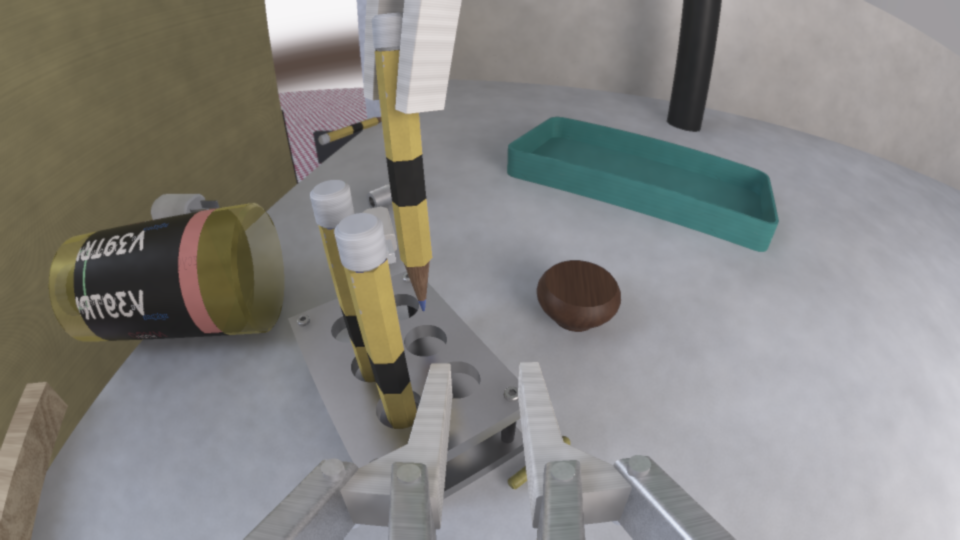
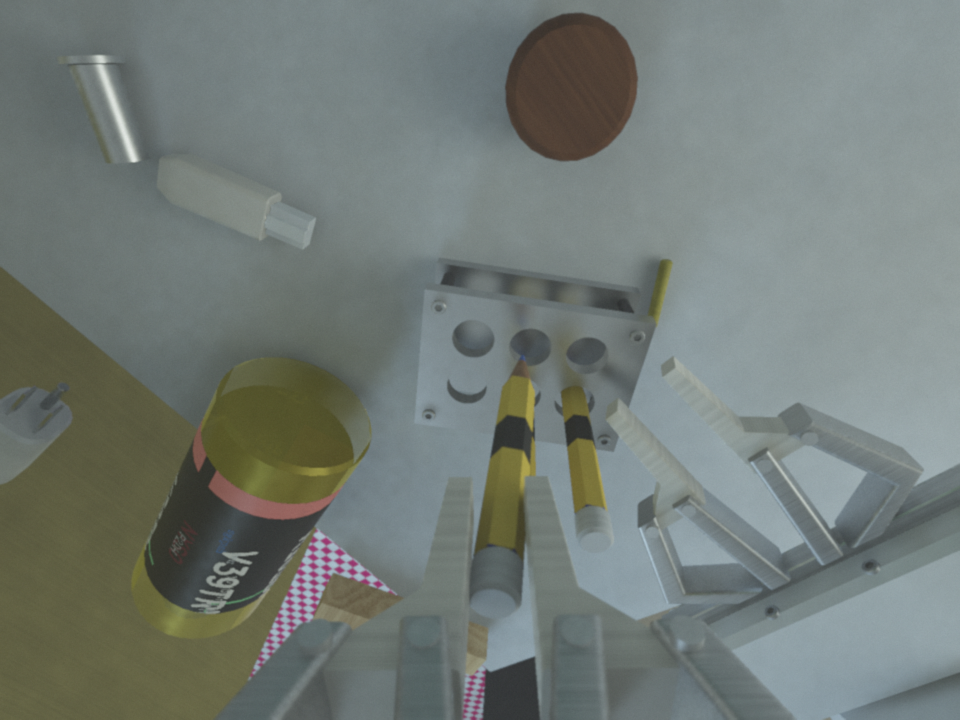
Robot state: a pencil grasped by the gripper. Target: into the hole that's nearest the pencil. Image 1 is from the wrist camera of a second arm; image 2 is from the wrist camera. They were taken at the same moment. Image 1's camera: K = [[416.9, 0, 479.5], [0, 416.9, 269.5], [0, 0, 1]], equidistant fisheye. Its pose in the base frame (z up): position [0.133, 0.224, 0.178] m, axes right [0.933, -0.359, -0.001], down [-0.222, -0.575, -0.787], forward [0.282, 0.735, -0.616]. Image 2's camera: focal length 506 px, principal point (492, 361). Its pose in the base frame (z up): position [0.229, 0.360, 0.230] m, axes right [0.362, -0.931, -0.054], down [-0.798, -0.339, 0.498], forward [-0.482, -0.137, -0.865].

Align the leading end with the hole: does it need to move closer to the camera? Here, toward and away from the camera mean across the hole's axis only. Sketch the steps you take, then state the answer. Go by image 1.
Image 1: leading end at (423, 310), hole at (425, 340)
Image 2: leading end at (522, 356), hole at (530, 347)
Let g be the gap along the axis, d the offset away from image 1's camera, and s the offset to the right in image 1
s ≈ 0.7 mm
In image 1 it looks 10.2 mm out along the axis: 0.68 g + 0.73 d = 10.2
In image 2 it looks 2.8 mm out along the axis: 0.48 g - 0.5 d - 0.72 s = 2.8
Solving: g = 10.9 mm, d = 3.8 mm
=> Yes
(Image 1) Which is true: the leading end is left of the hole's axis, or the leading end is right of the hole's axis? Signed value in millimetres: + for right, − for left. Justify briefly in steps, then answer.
Leading end at (423, 310), hole at (425, 340)
Gap along the axis ≈ 10.9 mm
Pushed straight in, it lands at (426, 332)
Its miss has a component of 1.9 px right
Scale that way ≈ 2.8 px/mm
Offset = 1.9 / 2.8 = 0.7 mm
=> 0.7
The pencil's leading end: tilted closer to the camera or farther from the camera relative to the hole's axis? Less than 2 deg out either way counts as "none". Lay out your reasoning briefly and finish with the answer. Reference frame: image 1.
If it were straight, the pencil would be seen about 47° from end-on
It's seen about 50° from end-on
Its tail end leans 50 - 47 = 3° farther from the camera, so its leading end points closer to the camera
=> Closer
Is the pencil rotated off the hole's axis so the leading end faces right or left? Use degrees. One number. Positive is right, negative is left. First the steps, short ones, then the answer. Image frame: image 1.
Leading end at (423, 310)
50 mm back along its center line: (405, 172)
If it were straight, that would be at (408, 175)
The difference has a component of 2.5 px left
At about 3.63 px/mm, that's 2.5 / 3.63 = 0.7 mm
Its tail end leans asin(0.7 / 50) = 1° that way, so its leading end points right
=> 1
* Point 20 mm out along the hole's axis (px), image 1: (419, 298)
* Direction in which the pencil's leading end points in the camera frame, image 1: [0.03, 0.82, 0.58]
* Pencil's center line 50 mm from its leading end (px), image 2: (511, 449)
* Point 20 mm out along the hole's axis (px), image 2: (530, 376)
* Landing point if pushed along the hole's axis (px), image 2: (522, 341)
